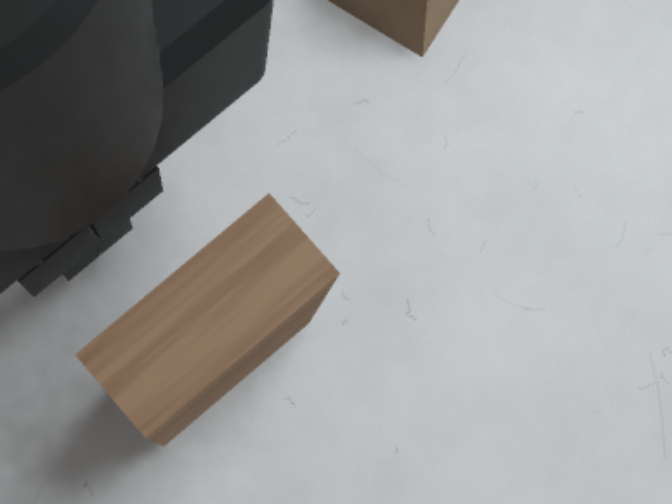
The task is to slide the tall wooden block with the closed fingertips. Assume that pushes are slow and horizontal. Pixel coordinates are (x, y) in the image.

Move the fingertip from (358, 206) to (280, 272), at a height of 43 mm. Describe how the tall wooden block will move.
It slides along with almost no turn.
